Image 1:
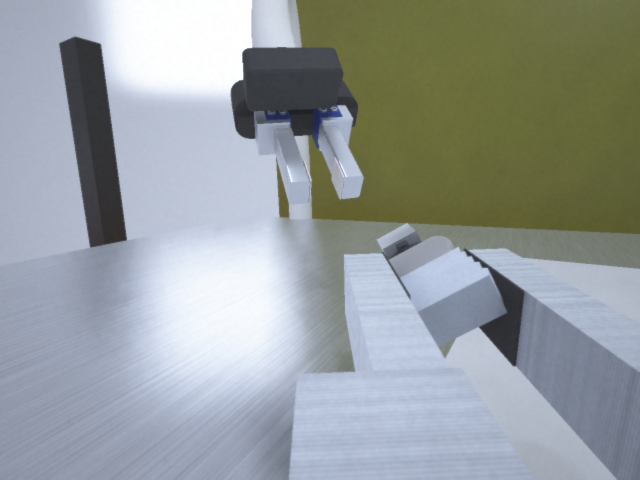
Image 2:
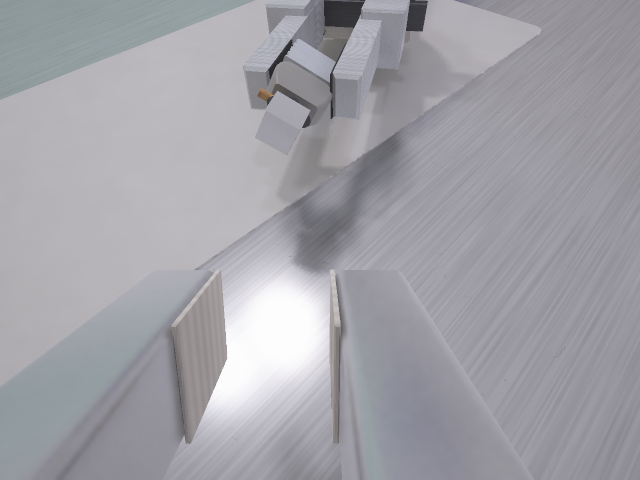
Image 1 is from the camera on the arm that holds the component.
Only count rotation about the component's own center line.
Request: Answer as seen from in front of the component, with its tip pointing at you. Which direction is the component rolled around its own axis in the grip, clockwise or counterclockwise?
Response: Clockwise
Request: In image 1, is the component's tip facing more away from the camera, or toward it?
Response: Away
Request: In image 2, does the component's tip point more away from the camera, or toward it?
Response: Toward
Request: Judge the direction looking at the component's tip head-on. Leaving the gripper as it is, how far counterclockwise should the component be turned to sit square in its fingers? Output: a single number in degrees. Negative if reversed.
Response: 28
